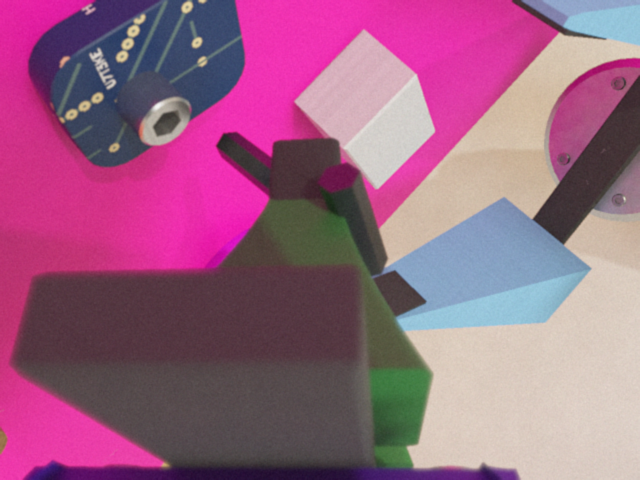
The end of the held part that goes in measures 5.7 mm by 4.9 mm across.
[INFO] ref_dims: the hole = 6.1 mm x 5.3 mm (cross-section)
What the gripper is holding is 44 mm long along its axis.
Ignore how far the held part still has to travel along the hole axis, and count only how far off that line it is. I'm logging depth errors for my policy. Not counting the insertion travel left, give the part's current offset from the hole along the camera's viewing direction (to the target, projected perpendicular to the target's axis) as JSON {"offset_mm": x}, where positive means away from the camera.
{"offset_mm": 10.4}
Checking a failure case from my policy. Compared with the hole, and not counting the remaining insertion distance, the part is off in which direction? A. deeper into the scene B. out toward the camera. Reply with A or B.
A
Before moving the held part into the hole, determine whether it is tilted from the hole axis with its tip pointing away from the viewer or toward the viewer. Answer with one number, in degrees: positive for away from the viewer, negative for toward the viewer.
24
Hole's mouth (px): (167, 123)
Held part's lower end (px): (228, 143)
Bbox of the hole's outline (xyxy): [152, 110, 181, 136]
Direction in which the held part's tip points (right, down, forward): [-0.57, -0.47, 0.67]
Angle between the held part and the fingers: 43 degrees
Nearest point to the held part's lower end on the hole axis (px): (183, 141)
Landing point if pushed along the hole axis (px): (212, 127)
